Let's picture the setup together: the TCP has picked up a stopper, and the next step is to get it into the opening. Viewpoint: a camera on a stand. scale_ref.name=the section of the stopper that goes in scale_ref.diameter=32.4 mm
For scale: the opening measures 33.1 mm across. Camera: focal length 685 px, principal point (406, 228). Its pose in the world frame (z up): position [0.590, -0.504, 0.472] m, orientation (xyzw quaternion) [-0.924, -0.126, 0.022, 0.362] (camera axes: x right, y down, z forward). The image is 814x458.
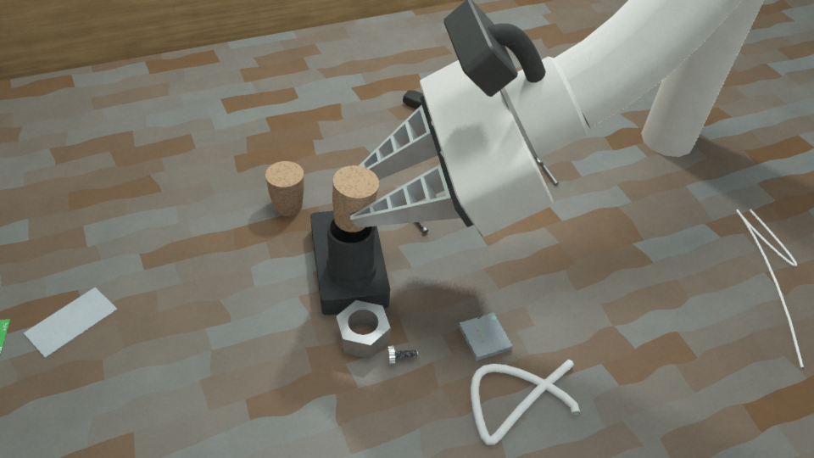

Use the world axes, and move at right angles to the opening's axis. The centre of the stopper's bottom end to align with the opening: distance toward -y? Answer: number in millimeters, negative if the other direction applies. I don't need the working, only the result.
3.8

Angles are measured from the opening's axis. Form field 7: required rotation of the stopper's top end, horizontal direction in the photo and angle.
Left, 6°

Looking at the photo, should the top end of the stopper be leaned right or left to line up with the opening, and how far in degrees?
Left, 6°

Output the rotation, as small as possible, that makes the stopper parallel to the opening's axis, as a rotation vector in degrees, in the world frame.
[1, -5, 0]

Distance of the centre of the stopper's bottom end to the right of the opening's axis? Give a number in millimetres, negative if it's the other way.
0.3

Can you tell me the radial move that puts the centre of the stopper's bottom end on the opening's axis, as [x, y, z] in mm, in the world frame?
[0.9, -3.8, 0.0]

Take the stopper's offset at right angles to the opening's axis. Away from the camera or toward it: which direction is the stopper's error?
Away from the camera.

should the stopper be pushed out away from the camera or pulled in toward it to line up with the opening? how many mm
pulled in toward the camera, 3.9 mm

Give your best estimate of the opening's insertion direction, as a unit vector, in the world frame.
[0.00, 0.00, -1.00]
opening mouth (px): (351, 227)
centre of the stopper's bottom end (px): (351, 219)
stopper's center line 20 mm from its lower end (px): (353, 201)
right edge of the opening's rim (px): (372, 227)
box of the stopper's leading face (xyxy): [334, 207, 368, 232]
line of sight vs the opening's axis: 42 deg
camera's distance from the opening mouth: 54.1 cm
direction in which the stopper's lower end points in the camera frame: [-0.15, 0.67, 0.73]
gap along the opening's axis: 5.0 mm
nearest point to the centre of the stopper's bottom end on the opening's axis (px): (350, 223)
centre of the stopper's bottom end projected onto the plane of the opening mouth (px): (351, 223)
